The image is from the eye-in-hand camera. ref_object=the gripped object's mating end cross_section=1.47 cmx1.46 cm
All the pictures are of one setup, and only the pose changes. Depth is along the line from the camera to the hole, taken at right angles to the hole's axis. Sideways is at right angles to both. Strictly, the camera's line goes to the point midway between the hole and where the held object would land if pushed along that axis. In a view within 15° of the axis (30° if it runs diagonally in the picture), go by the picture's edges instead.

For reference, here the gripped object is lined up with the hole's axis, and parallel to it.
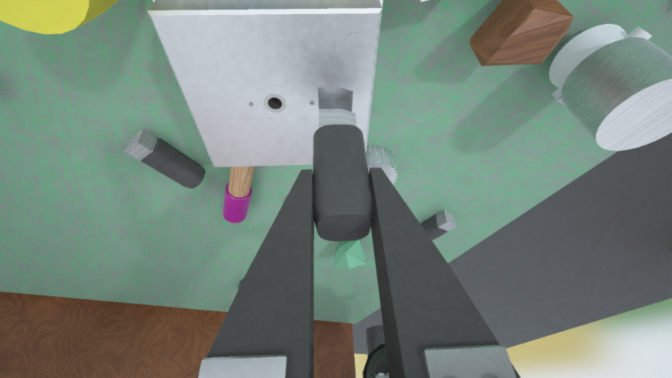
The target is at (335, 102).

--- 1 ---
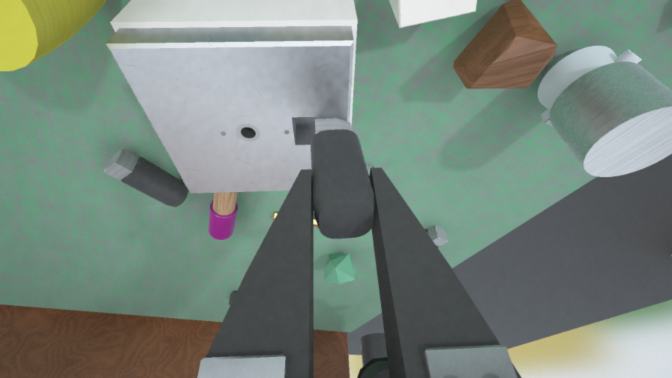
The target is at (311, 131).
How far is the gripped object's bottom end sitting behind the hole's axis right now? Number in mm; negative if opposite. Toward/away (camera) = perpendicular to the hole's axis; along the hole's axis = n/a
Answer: 0.2
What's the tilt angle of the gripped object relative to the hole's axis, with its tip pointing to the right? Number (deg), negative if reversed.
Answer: -3

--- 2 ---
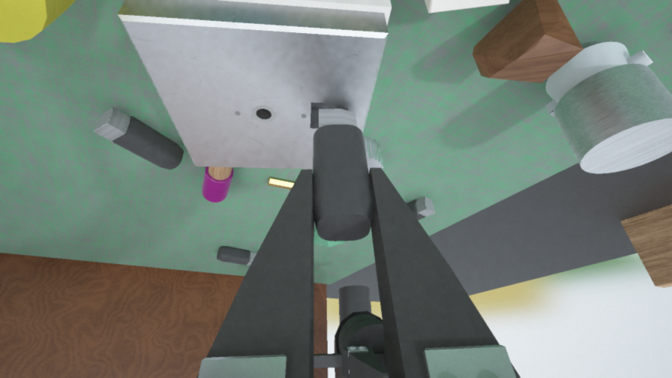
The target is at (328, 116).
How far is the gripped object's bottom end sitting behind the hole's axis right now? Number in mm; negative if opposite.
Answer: 0.4
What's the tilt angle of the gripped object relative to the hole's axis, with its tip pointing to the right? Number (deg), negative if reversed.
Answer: -1

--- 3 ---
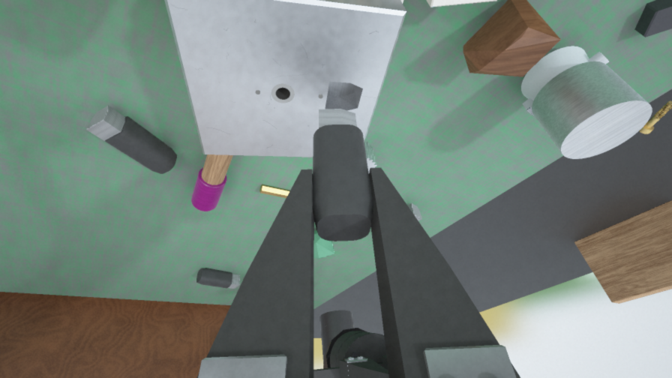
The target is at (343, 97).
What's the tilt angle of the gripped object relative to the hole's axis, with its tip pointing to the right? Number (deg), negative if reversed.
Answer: 4

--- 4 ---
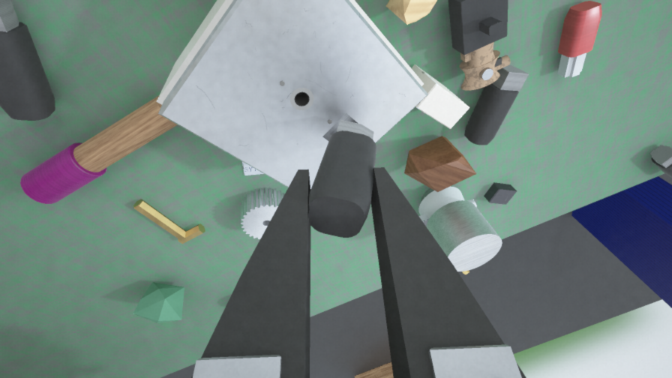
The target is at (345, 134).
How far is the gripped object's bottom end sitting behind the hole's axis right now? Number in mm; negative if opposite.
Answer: -2.9
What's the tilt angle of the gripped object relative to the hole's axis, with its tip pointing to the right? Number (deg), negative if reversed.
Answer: 18

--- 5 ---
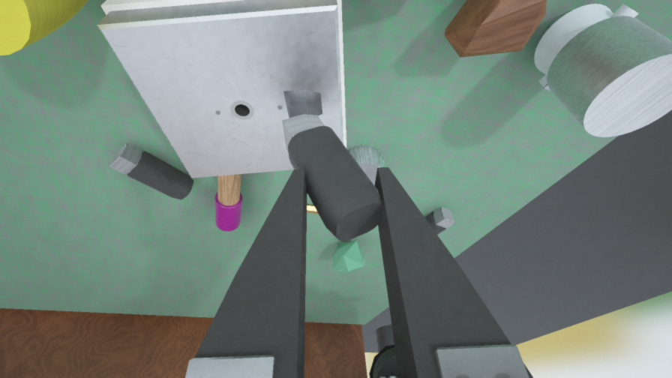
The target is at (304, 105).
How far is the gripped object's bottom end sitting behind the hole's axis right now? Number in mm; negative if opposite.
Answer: 2.8
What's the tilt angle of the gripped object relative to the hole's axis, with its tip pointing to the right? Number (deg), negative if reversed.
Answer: -21

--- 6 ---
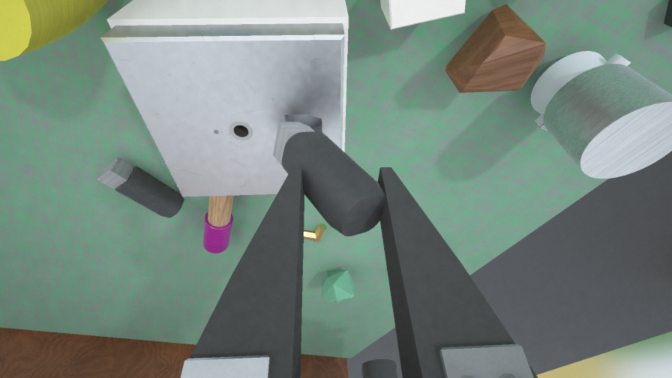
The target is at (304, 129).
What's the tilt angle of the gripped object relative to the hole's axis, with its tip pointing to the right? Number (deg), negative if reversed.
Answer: -29

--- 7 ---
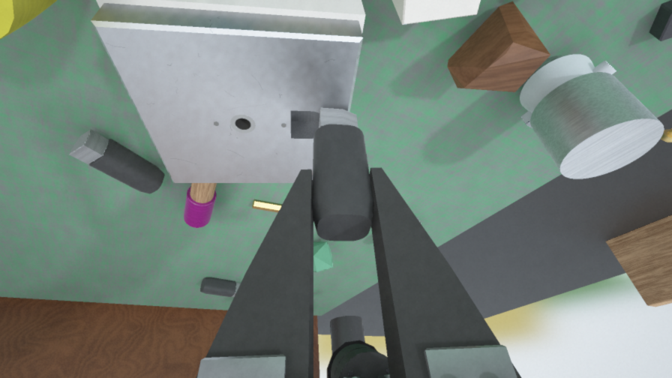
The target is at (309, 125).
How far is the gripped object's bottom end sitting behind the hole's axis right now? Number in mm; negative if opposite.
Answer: -0.8
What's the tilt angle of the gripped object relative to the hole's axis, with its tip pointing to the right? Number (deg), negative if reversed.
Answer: 2
